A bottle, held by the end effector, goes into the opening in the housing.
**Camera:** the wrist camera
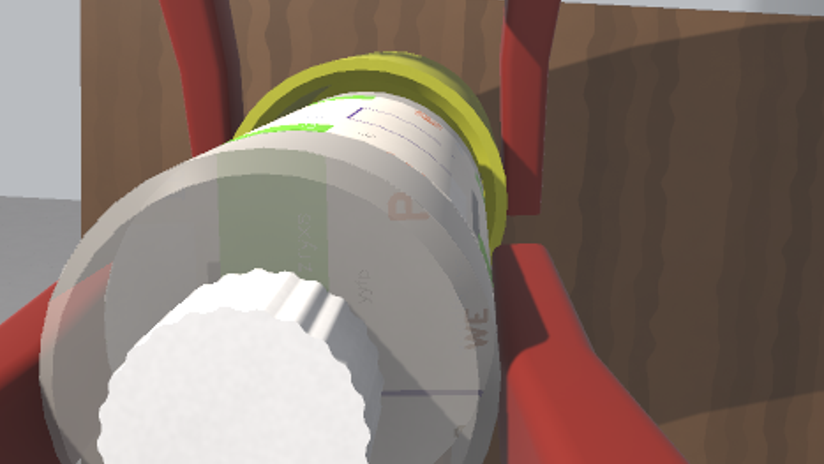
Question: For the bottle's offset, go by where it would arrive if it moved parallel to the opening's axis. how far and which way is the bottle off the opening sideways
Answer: 1.1 mm right
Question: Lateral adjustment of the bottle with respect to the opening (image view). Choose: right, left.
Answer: Left
